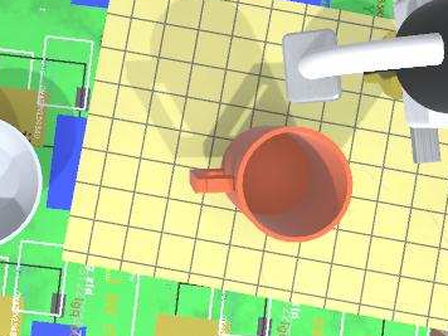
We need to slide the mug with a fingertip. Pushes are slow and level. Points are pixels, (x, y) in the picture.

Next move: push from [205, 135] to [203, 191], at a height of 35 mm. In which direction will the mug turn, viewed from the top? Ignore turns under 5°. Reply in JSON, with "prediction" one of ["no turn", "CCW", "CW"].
{"prediction": "CCW"}
